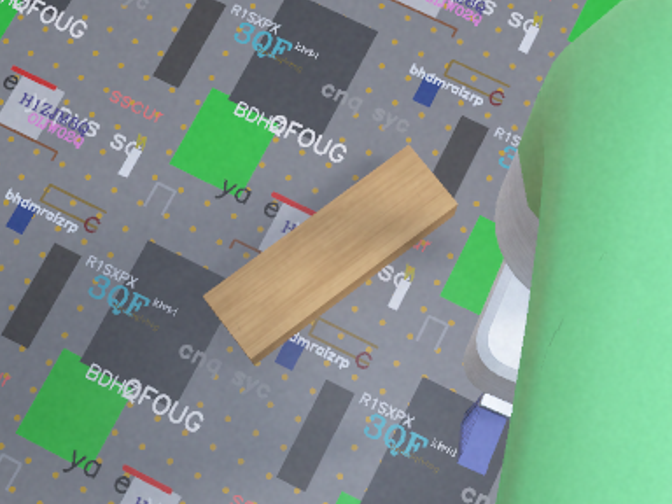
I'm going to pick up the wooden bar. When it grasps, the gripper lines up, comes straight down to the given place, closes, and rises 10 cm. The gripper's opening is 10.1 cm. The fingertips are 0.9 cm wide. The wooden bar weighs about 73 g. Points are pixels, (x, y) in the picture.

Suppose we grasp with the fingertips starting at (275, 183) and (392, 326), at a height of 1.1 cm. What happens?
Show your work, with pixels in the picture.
Way in: clear.
The fingers overlap it by 1.0 cm from their tips.
Width at the pads: 4.1 cm
Once gripped, the pads press on it head-on.
Weight: about 73 g
Center of mass: (331, 254), 0.1 cm horizontally from the middle of where it's gripped
The pads can hold that.
Answer: It's held firmly, and lifts cleanly.
